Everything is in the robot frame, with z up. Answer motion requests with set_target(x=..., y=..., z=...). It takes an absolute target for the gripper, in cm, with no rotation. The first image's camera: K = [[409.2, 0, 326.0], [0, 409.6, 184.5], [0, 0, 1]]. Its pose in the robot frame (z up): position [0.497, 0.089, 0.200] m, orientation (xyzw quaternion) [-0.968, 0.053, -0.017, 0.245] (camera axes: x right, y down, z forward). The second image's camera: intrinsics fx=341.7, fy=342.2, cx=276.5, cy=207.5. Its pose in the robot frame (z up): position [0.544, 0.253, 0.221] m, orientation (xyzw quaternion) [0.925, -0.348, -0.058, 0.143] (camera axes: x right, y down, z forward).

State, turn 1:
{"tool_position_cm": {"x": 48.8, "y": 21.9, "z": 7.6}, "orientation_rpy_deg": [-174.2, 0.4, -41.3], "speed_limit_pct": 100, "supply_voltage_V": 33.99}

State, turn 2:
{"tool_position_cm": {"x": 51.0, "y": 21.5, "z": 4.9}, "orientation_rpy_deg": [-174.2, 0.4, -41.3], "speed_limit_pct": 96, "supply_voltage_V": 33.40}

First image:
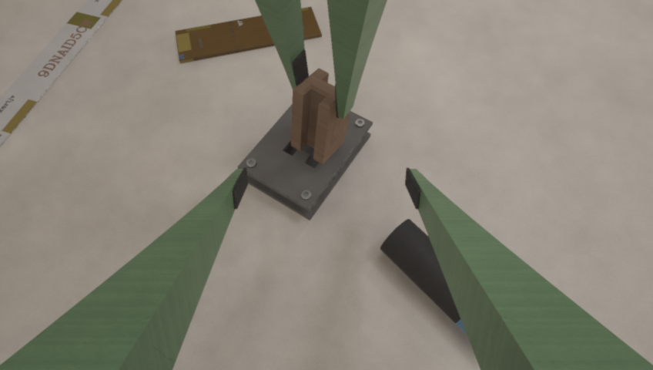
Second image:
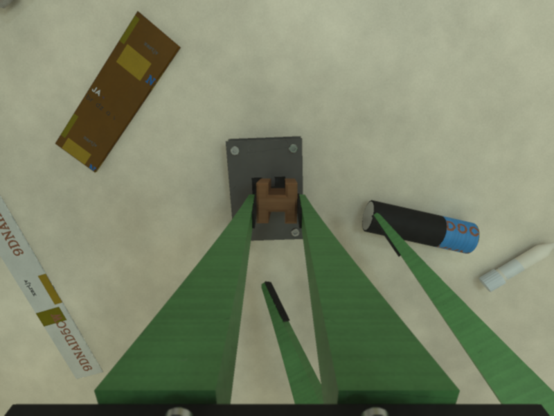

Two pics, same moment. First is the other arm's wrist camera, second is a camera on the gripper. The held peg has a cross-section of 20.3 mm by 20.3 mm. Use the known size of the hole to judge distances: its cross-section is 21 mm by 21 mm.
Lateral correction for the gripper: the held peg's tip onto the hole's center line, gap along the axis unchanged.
set_target(x=50.6, y=21.8, z=4.9)
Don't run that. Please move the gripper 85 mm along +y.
set_target(x=51.0, y=30.0, z=4.9)
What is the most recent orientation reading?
[-174.2, 0.4, -41.3]
